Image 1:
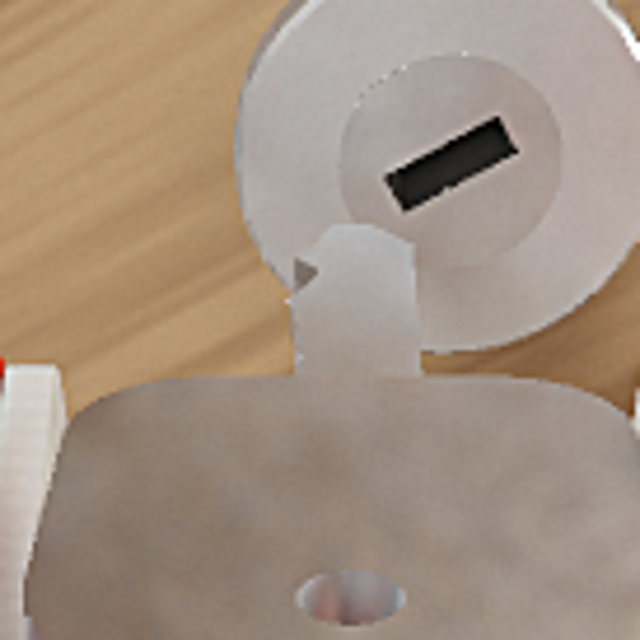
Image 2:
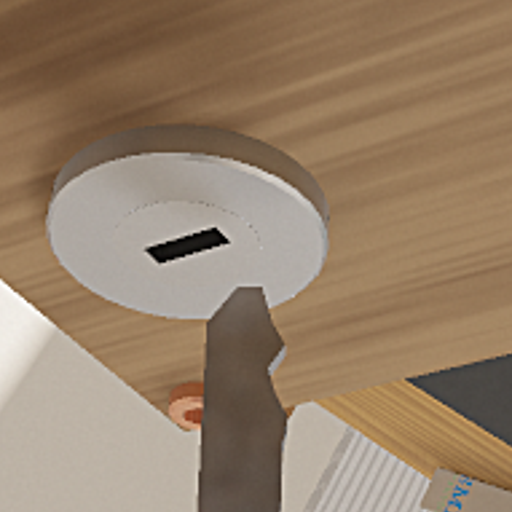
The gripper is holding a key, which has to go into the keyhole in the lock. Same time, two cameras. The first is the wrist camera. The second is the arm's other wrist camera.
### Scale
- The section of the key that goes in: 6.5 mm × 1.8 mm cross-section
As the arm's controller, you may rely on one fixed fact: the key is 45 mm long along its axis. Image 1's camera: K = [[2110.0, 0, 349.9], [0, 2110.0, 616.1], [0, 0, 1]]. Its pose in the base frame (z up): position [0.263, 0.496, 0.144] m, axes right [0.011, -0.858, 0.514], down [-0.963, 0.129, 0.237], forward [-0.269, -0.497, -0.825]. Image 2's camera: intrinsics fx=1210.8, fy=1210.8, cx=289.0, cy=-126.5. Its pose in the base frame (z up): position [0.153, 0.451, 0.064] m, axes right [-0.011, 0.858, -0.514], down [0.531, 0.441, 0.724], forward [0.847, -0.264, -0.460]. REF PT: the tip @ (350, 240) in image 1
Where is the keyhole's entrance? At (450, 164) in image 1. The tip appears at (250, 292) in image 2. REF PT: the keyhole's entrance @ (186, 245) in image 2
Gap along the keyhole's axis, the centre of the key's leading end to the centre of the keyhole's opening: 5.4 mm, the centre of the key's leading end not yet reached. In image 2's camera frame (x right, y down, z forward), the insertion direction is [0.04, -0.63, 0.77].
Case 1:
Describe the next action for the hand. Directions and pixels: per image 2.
Swing the key's back end 2 degrees to the left and 3 degrees nearer to the camera, pivoting on its tip. Turn it 29 degrees anticlockwise, as seen from its back end. Shift the key 6 mm to the left and 2 mm further from the camera. Then push it straight in.
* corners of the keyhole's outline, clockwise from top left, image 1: (382, 176), (498, 114), (518, 152), (404, 213)
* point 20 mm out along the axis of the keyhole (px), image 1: (482, 327)
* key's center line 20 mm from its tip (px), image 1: (350, 399)
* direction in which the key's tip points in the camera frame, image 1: [0.00, -0.52, 0.86]
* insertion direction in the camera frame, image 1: [-0.04, -0.56, 0.82]
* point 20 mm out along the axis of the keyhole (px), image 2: (158, 488)
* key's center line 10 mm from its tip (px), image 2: (246, 418)
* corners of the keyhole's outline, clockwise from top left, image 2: (143, 248), (215, 226), (230, 242), (159, 263)
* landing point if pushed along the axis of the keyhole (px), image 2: (254, 233)
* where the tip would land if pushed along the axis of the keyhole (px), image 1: (346, 199)

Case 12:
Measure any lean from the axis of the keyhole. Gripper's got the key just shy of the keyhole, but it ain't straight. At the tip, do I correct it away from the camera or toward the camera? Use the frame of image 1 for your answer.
Toward
